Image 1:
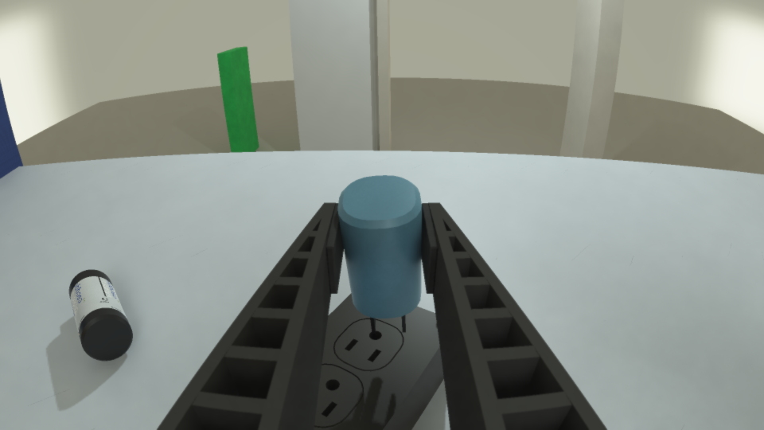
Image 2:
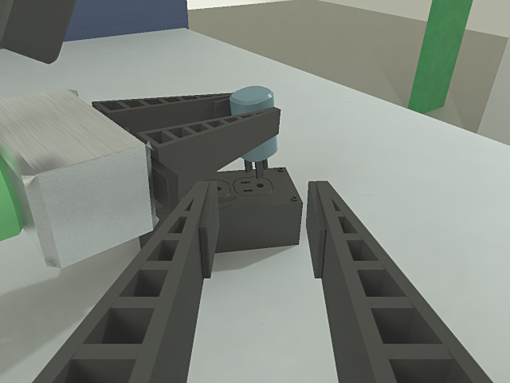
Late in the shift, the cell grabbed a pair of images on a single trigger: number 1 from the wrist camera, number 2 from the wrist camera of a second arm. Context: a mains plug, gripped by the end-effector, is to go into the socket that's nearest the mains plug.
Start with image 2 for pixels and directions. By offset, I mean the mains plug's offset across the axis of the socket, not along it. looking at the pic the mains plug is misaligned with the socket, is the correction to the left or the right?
to the left
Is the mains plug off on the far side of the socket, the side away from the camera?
No
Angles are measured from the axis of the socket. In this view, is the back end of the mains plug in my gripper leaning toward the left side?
Yes
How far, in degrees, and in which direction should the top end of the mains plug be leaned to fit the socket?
6.7° to the right
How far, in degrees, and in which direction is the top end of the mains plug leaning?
6.7° to the left
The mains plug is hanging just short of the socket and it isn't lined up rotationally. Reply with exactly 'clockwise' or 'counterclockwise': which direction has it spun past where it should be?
counterclockwise
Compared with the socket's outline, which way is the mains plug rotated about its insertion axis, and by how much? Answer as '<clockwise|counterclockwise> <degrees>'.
counterclockwise 31.3
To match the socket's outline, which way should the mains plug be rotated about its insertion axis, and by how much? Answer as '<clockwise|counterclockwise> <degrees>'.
clockwise 31.3
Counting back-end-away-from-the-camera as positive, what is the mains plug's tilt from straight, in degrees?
-2.8 degrees
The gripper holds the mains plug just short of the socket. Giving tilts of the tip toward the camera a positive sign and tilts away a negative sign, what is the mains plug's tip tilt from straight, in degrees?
-2.8°
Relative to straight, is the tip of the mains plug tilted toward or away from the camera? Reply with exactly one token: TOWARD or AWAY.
AWAY
